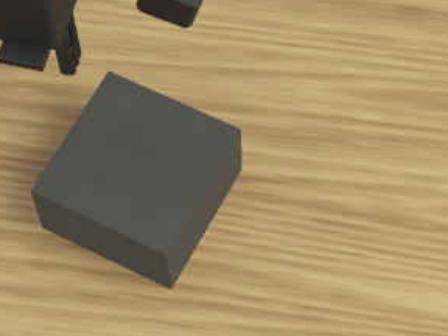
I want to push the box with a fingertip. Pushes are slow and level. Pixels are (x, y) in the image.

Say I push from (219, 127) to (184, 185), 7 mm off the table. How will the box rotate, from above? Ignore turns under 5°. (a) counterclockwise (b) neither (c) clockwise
c
